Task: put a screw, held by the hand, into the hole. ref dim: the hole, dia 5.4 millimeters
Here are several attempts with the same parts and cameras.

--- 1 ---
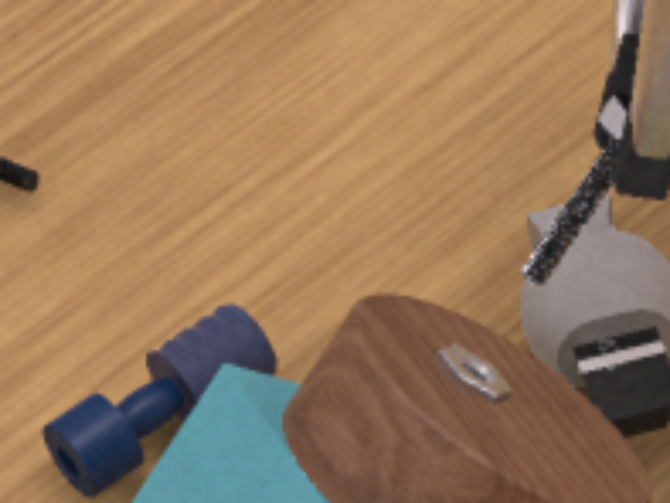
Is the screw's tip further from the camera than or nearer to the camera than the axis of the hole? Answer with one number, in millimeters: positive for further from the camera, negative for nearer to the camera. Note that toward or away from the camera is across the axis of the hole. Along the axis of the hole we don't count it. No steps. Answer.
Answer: -4
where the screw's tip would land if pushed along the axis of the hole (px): (467, 371)

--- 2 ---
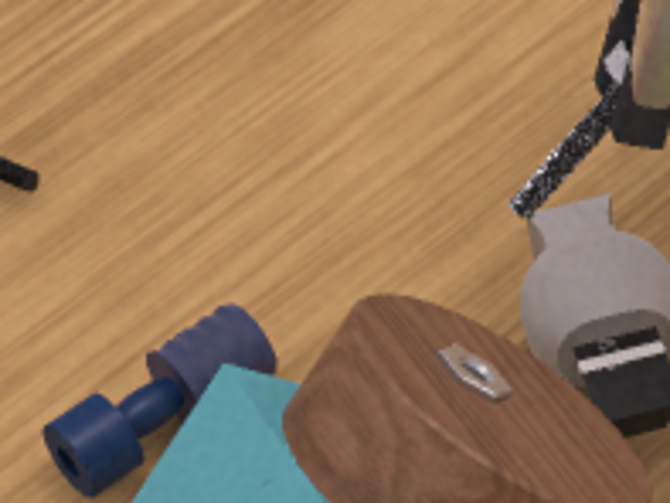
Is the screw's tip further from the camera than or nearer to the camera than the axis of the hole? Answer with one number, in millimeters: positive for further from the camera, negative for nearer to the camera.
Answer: 3
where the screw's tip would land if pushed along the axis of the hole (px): (434, 333)

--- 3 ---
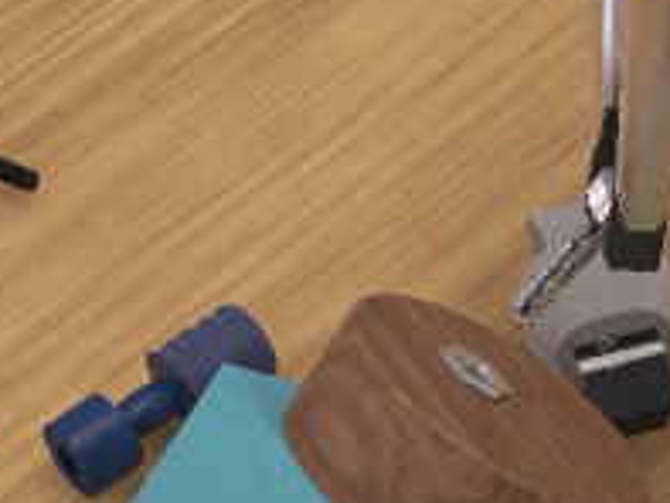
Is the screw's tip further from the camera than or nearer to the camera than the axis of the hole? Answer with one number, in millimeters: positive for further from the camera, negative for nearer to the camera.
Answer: 3
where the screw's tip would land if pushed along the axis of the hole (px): (485, 367)

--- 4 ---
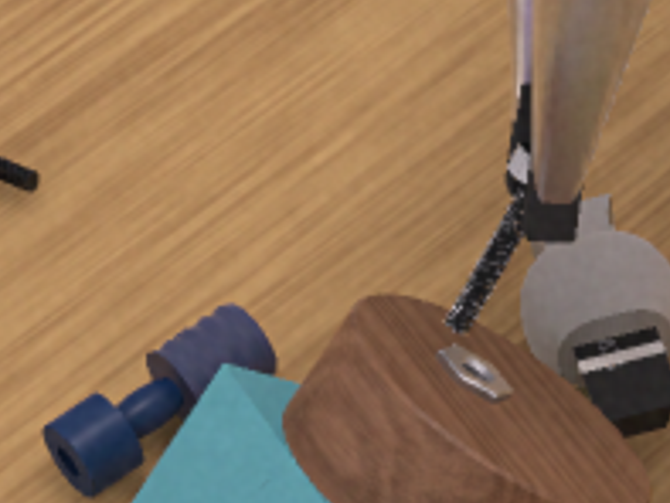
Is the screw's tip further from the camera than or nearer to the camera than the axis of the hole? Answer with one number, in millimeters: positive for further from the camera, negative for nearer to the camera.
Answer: 11
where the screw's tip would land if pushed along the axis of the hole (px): (454, 330)

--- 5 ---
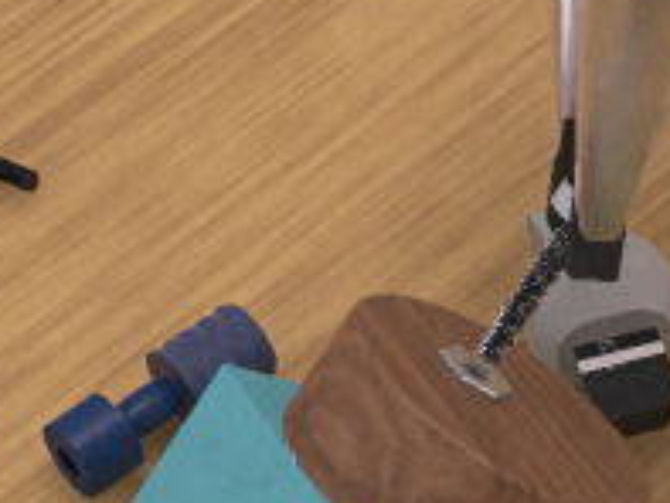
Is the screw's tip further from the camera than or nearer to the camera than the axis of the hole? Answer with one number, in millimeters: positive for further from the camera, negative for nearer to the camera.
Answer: 0
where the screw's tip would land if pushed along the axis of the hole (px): (477, 369)

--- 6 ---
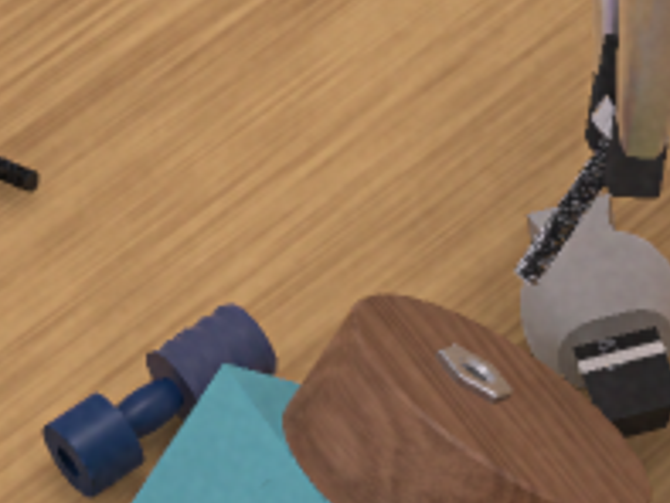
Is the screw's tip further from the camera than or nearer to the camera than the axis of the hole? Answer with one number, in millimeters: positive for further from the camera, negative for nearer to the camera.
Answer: -1
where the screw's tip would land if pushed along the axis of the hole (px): (465, 363)

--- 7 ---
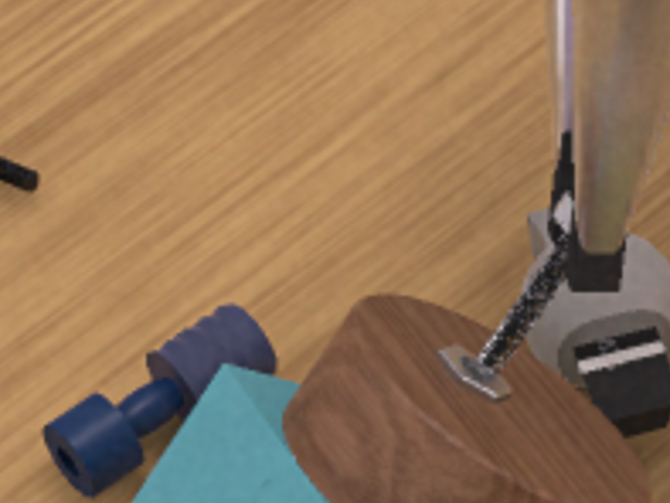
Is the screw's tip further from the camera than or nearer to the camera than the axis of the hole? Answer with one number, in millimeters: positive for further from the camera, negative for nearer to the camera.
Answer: 5
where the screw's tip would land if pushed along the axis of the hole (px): (487, 366)

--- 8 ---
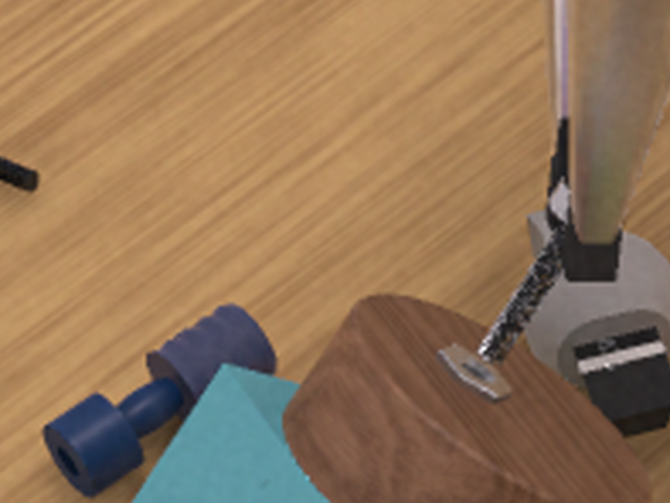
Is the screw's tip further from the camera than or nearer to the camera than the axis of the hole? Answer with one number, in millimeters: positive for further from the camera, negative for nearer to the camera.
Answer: -1
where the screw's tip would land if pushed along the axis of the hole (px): (477, 373)
